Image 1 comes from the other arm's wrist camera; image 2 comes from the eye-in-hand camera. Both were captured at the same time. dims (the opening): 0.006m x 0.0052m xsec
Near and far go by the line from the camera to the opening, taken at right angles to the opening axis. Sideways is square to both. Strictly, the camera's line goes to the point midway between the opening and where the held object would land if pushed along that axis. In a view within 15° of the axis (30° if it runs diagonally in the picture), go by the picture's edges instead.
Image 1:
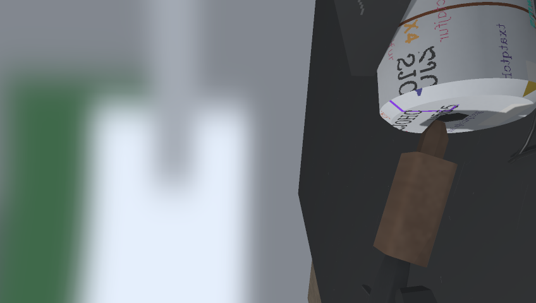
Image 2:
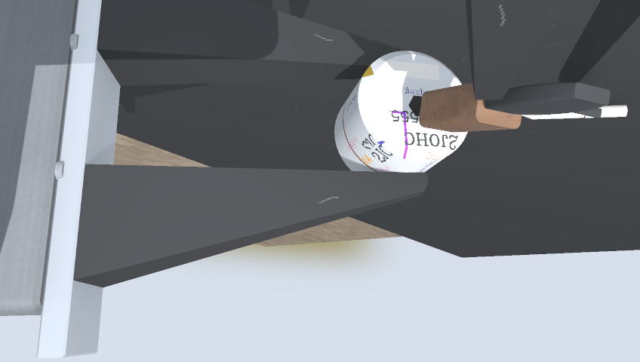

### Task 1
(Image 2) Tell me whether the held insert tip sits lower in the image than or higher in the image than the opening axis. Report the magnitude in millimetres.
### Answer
lower, 1.8 mm
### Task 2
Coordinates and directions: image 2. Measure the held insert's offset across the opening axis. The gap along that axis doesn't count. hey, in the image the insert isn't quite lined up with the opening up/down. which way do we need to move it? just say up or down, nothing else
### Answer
up
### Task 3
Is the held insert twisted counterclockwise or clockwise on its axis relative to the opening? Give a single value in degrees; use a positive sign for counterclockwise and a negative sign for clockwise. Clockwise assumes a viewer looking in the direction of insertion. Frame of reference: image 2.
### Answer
-3
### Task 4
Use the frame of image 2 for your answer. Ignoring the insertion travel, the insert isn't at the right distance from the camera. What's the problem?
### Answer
It's too close to the camera.
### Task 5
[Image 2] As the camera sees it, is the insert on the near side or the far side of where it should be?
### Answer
the near side
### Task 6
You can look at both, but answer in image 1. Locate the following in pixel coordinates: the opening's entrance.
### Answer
(451, 117)
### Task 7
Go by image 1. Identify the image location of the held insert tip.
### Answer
(439, 121)
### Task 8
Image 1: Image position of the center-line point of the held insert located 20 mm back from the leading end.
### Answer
(410, 216)
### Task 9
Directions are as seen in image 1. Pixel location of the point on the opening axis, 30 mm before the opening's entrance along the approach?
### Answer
(466, 271)
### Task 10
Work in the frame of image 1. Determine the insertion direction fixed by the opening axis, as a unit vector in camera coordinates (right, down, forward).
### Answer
[-0.01, -0.98, 0.21]
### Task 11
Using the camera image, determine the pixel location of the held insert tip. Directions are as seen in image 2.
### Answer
(422, 114)
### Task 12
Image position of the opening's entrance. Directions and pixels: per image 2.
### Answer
(420, 106)
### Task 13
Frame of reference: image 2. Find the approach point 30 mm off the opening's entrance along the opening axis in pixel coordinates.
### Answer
(481, 44)
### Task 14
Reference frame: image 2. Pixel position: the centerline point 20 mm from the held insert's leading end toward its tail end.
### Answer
(474, 108)
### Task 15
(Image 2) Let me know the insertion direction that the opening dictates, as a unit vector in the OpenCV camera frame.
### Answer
[-0.23, 0.27, 0.94]
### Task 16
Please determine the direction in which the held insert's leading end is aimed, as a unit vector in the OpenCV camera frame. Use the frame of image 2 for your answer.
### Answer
[-0.37, -0.05, 0.93]
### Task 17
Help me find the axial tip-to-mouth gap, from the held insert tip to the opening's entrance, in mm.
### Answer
0.9 mm
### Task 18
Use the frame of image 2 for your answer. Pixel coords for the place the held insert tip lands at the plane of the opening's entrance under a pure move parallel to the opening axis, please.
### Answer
(420, 115)
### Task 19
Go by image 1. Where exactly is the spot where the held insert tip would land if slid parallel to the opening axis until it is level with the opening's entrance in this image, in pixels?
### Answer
(439, 117)
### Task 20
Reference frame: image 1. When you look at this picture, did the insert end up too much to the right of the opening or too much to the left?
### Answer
left
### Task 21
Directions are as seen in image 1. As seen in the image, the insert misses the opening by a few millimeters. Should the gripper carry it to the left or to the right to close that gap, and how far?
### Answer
To the right, 2.4 mm
